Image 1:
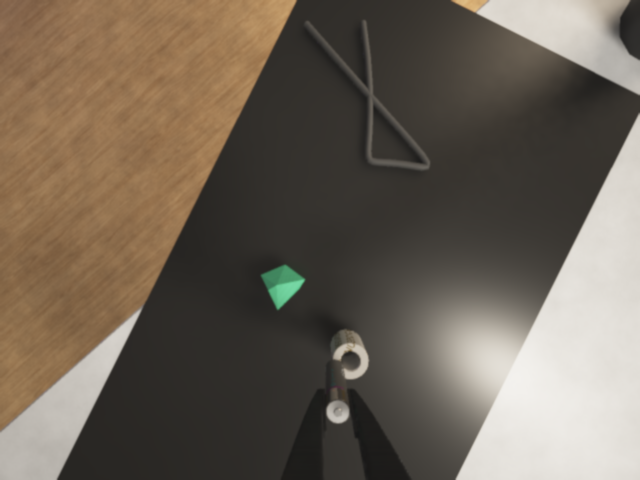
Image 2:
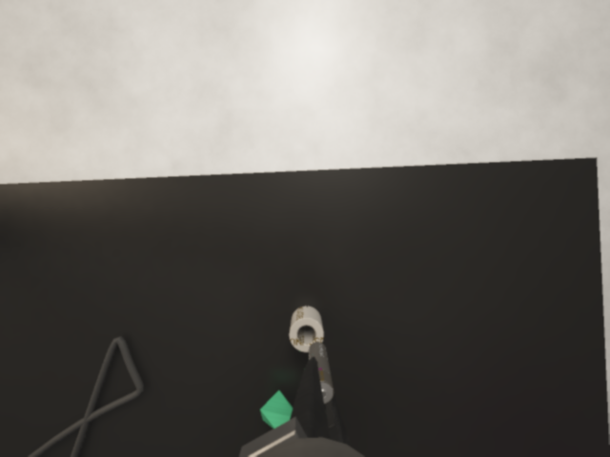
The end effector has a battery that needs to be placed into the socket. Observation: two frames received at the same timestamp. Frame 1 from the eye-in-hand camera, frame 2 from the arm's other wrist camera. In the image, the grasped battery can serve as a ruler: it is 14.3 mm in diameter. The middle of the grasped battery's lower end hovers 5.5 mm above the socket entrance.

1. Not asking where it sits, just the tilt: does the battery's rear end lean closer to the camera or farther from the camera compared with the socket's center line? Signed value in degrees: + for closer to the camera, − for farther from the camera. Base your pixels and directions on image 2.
-1.0

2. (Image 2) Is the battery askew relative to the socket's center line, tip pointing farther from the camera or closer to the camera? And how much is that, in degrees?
Closer, 1.0 degrees

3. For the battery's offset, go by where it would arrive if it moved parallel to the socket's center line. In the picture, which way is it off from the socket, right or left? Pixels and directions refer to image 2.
right

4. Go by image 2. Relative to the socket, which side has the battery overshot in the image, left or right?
Right

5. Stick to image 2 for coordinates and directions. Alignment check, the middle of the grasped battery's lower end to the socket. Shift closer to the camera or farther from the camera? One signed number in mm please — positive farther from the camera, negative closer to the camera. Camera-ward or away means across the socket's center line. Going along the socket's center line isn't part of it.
-10.3

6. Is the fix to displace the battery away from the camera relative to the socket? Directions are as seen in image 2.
No
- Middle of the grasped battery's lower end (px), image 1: (334, 368)
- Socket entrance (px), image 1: (350, 361)
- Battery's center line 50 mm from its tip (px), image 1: (337, 411)
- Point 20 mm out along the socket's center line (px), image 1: (353, 374)
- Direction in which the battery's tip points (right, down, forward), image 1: [0.02, 0.00, 1.00]
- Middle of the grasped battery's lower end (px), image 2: (317, 350)
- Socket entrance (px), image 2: (306, 335)
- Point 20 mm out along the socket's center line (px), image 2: (306, 346)
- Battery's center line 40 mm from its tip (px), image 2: (320, 382)
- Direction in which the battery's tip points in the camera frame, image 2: [-0.01, -0.02, 1.00]
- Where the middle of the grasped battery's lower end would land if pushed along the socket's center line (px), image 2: (316, 347)
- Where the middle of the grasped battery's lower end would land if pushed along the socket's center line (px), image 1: (334, 364)
